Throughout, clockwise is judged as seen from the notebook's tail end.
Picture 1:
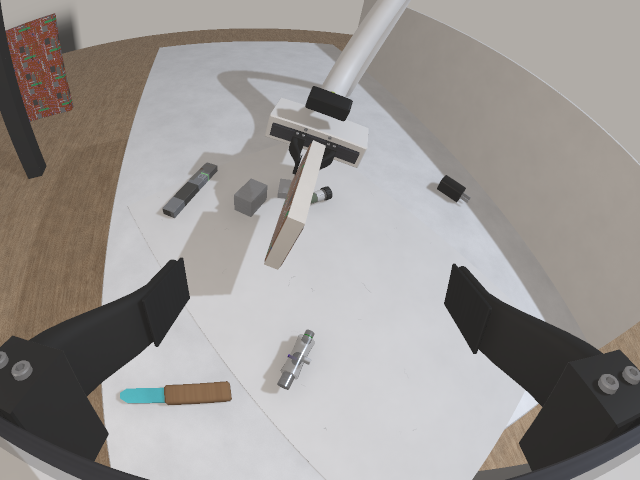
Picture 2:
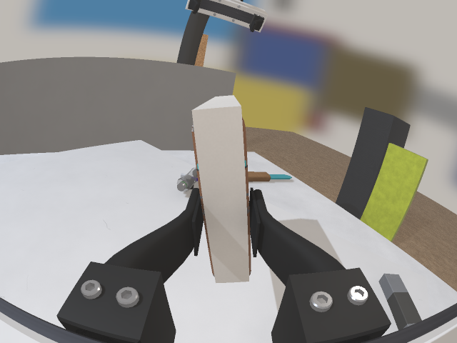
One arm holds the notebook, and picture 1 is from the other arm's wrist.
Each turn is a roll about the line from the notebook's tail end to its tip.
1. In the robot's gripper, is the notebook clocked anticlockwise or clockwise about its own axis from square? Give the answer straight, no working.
anticlockwise
